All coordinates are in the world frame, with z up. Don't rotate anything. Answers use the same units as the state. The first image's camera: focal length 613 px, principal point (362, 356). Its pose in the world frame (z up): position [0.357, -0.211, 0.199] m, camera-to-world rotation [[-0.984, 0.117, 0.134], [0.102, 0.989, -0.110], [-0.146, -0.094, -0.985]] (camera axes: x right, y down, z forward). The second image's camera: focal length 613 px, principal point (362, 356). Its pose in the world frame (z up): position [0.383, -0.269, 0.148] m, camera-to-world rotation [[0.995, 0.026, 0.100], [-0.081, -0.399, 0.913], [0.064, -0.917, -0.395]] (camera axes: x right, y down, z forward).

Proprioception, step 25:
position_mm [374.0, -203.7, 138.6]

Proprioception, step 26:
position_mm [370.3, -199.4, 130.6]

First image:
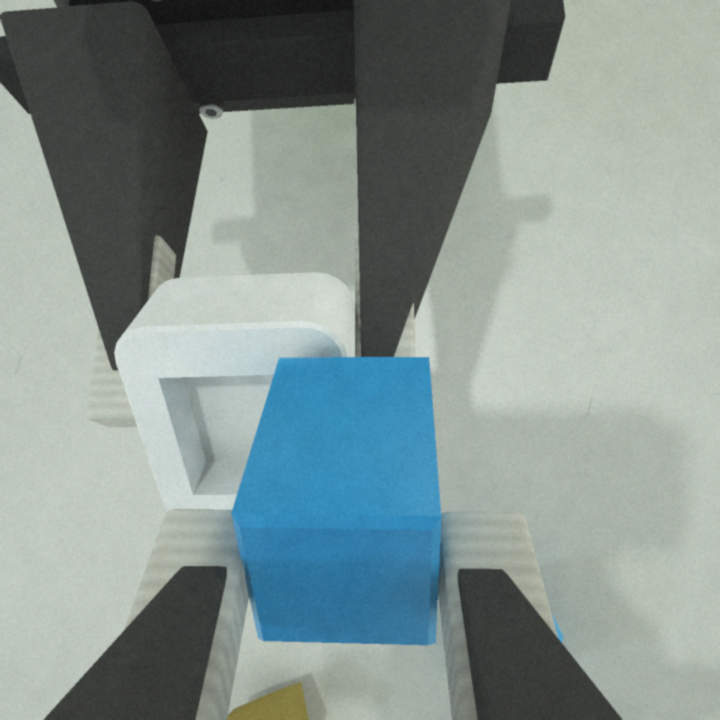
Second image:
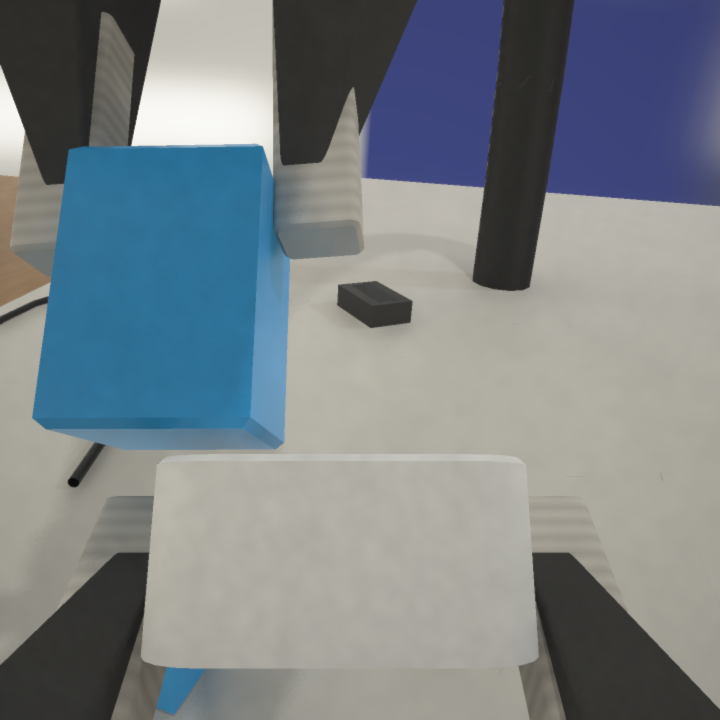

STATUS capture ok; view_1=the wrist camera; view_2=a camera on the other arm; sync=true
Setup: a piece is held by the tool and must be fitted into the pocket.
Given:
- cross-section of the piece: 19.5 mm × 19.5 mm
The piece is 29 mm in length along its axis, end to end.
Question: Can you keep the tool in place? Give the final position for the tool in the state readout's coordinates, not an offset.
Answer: [370.3, -199.4, 130.6]
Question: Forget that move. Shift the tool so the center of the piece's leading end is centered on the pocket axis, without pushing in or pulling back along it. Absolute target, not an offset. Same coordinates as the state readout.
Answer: [387.5, -195.7, 127.7]
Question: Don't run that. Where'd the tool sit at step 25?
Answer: [374.0, -203.7, 138.6]
